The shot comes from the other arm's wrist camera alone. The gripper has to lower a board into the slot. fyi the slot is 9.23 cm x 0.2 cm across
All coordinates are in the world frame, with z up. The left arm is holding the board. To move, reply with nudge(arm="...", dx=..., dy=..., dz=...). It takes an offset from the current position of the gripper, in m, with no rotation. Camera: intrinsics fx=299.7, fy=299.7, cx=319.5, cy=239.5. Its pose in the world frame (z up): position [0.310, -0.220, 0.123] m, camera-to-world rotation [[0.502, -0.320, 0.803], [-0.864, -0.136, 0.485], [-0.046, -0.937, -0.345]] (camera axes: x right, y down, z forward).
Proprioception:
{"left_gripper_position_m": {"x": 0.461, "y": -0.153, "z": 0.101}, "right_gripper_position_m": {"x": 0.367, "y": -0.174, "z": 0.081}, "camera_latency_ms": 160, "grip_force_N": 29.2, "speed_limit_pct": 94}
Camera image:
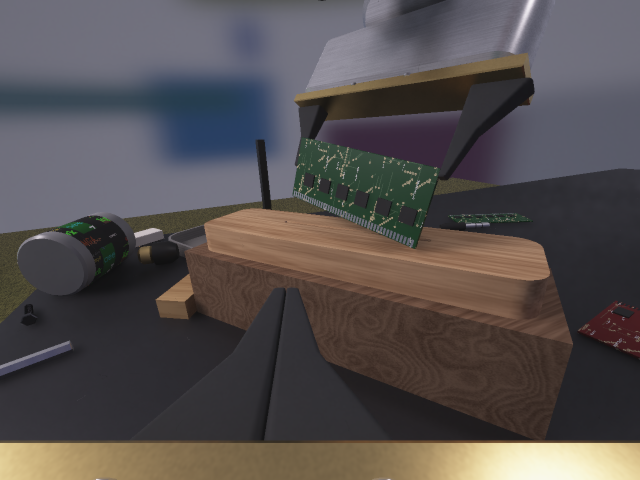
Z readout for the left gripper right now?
0.101

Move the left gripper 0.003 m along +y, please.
nudge(arm="left", dx=0.000, dy=0.003, dz=0.000)
